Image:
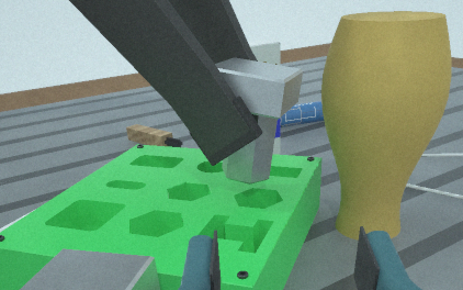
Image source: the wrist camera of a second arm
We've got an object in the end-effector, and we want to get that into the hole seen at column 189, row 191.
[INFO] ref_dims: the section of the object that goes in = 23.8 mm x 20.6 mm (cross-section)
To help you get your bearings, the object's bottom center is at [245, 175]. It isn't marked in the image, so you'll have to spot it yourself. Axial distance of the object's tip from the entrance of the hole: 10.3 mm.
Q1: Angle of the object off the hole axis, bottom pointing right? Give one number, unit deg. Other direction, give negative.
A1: -8
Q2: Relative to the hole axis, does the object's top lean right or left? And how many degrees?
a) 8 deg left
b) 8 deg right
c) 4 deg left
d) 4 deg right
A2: b
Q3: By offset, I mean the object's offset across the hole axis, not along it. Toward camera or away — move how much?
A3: 10.1 mm away from the camera.
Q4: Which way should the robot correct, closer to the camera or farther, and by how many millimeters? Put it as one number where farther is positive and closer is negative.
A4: +10.1 mm
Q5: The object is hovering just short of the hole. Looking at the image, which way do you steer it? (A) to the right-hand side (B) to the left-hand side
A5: B
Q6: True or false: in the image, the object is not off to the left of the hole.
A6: True
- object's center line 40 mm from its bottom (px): [254, 87]
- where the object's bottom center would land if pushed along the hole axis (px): [246, 195]
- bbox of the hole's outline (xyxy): [167, 182, 210, 200]
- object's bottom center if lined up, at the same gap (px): [186, 171]
